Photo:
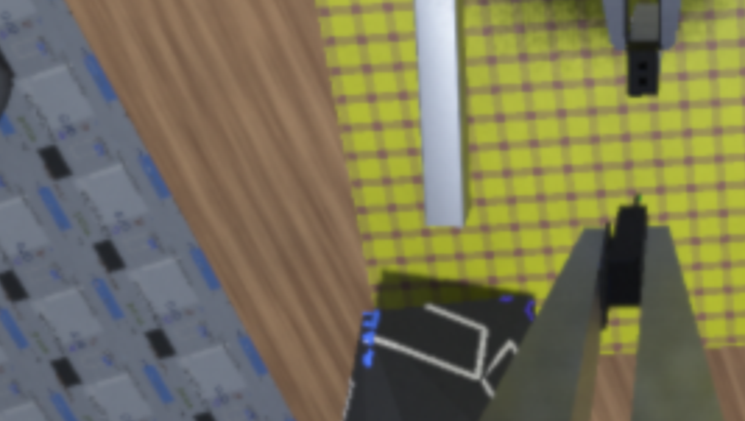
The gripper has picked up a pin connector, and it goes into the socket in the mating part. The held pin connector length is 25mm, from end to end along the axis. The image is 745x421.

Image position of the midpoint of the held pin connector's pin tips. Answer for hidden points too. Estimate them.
[638, 206]
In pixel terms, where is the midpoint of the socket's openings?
[642, 74]
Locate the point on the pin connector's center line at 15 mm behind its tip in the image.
[629, 249]
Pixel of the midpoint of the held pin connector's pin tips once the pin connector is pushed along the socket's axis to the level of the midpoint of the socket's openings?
[651, 87]
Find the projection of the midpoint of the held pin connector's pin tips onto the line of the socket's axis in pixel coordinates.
[626, 189]
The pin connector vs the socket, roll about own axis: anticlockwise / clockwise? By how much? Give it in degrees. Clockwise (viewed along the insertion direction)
Hard to tell from this view: probably between 13° clockwise and 21° anticlockwise. I'd look again from closer, or from another side.
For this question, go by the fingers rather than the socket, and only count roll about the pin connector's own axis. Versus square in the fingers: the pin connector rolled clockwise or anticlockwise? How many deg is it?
Can't tell exactly from this view: probably between 7° clockwise and 26° anticlockwise. I'd look again from closer, or from another side.
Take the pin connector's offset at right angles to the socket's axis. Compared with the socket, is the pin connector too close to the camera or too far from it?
Too far
